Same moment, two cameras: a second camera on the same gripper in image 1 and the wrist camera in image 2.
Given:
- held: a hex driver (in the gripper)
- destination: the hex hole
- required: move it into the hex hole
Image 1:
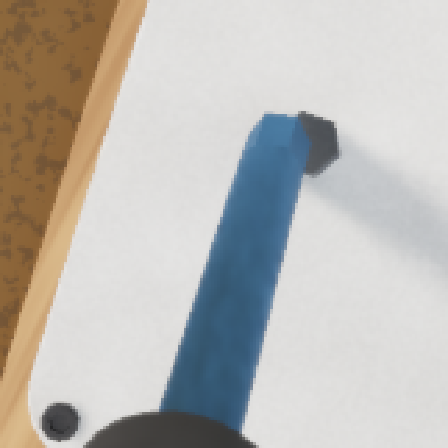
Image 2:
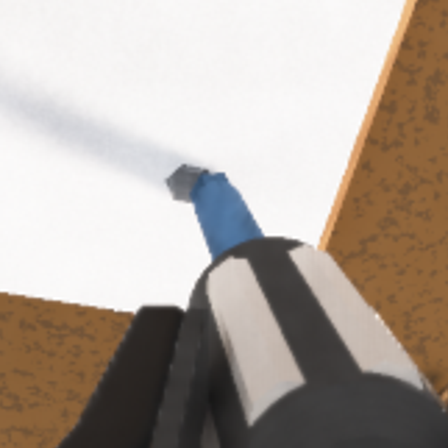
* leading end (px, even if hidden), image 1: (279, 137)
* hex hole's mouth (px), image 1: (308, 144)
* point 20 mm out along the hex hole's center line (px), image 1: (312, 152)
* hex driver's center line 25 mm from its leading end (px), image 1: (252, 235)
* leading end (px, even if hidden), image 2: (212, 192)
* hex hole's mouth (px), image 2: (190, 184)
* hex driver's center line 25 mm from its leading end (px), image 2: (228, 226)
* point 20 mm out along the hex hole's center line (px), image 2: (189, 259)
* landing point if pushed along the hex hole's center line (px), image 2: (212, 187)
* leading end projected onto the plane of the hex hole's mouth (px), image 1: (279, 136)
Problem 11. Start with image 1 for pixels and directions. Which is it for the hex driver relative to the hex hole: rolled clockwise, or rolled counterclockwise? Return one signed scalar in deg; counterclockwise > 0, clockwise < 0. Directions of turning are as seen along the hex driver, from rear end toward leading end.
13
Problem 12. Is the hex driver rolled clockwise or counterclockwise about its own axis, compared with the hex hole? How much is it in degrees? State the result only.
counterclockwise, 13°
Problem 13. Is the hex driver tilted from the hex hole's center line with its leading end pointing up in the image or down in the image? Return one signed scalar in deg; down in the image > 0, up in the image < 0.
-23
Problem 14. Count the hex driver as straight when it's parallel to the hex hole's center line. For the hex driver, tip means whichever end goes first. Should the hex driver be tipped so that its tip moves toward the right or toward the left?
Its tip should move toward the left.
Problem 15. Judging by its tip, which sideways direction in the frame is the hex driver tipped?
Right
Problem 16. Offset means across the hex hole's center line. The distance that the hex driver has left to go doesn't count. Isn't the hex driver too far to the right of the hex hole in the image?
No
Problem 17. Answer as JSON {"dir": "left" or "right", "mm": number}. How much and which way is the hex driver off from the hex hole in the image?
{"dir": "left", "mm": 3.6}
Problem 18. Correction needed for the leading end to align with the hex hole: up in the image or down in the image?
down
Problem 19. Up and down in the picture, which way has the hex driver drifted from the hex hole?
Up
